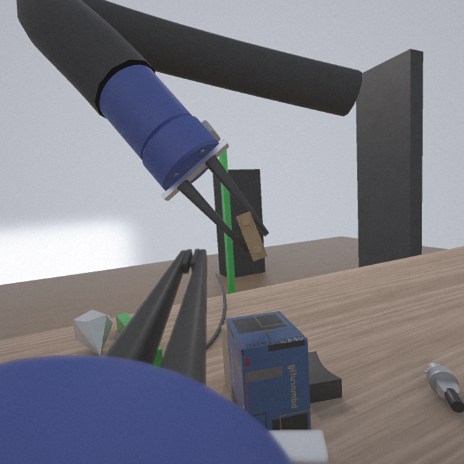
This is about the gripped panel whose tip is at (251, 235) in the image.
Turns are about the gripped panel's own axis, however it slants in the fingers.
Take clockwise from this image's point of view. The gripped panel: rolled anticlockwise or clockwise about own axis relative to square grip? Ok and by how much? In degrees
Clockwise, 19°
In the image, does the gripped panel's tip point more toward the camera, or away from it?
Toward
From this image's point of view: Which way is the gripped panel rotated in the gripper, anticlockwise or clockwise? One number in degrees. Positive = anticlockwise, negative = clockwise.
-19
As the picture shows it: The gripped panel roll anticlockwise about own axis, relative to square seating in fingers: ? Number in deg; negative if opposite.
-19
